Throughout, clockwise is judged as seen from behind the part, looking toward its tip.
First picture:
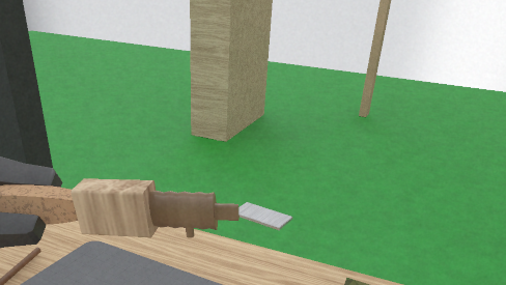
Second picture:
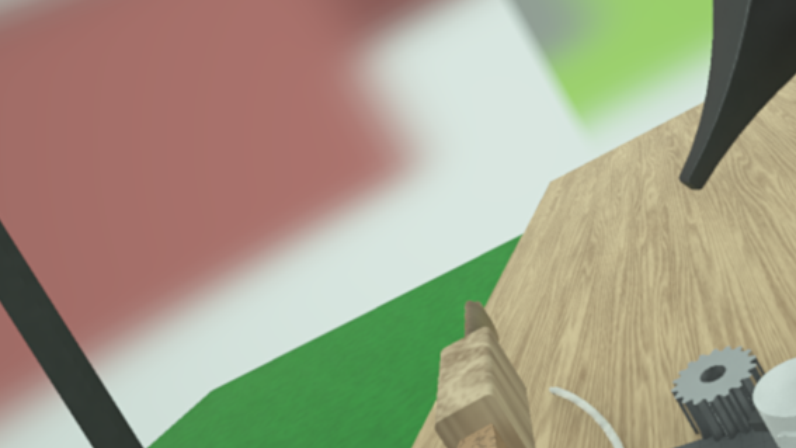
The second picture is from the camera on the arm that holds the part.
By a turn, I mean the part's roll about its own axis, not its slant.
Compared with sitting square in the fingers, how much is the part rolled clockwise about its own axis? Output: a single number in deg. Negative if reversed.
-28
